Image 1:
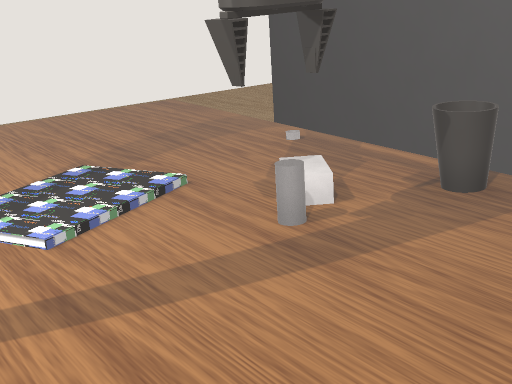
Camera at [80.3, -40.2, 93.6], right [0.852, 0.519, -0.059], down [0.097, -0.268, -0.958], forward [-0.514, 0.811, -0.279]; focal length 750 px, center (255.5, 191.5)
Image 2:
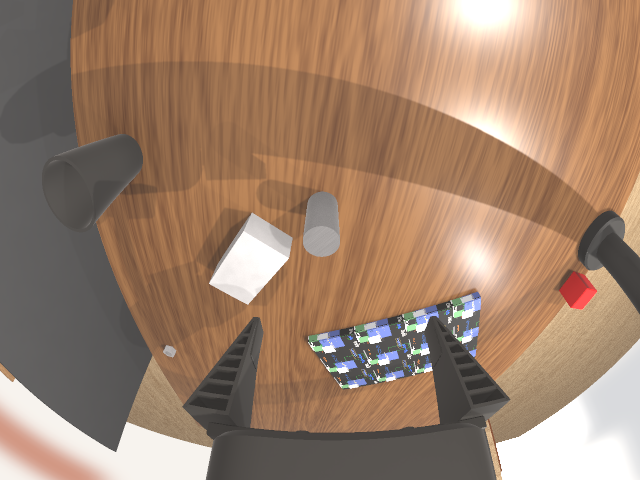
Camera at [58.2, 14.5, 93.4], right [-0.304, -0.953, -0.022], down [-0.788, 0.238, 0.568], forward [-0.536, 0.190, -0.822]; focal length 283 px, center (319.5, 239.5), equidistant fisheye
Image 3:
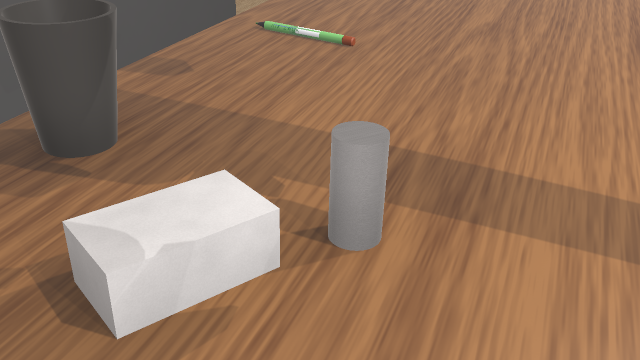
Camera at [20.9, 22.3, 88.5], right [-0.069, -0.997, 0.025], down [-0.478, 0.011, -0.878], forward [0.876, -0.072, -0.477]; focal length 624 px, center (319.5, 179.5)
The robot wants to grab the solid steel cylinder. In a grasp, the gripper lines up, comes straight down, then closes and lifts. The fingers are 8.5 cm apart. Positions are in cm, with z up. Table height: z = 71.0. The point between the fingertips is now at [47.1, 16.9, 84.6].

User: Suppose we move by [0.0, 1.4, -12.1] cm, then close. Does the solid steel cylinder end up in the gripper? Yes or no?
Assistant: Yes

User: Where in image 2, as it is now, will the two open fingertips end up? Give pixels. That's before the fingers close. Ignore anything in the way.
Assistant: [272, 214] and [372, 214]

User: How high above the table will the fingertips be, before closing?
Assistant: 1.5 cm

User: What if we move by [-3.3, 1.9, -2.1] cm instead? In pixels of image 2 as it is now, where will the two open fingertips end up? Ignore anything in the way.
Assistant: [263, 334] and [393, 334]

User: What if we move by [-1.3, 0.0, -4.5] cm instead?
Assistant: [282, 282] and [411, 282]
